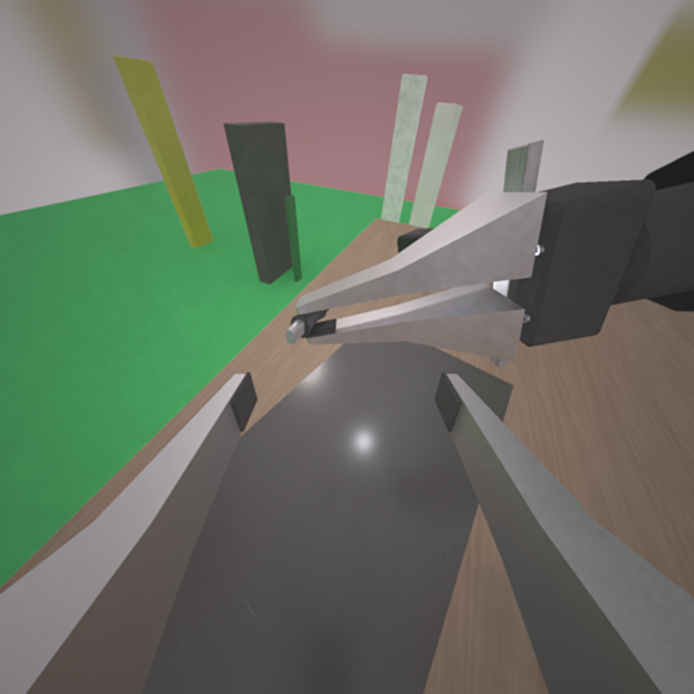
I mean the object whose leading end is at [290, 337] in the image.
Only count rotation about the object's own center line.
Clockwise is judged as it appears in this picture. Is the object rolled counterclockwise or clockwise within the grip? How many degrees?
clockwise, 19.8 degrees

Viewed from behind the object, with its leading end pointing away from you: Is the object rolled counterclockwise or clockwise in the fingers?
counterclockwise
